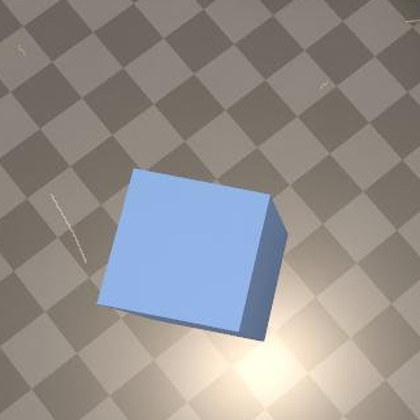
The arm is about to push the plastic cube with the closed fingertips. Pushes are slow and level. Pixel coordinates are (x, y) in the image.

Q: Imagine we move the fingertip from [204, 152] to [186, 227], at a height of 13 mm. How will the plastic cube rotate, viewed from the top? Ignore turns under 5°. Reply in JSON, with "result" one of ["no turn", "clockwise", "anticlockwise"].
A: {"result": "anticlockwise"}
